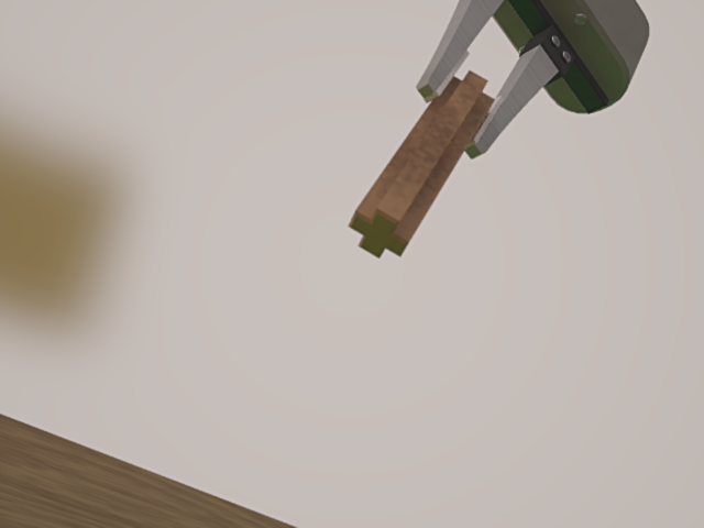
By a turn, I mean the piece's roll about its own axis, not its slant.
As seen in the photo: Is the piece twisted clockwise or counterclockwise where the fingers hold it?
counterclockwise

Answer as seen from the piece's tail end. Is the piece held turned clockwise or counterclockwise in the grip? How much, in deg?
clockwise, 27 deg
